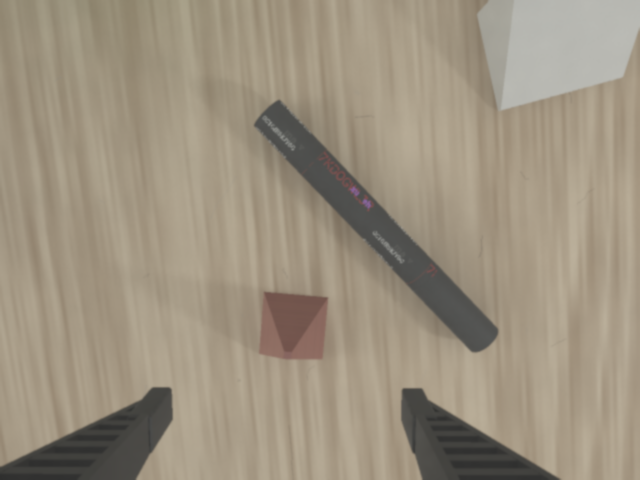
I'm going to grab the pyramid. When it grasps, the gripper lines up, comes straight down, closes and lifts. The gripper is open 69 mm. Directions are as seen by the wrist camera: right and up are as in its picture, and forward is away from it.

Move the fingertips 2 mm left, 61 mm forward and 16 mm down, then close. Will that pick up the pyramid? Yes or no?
No
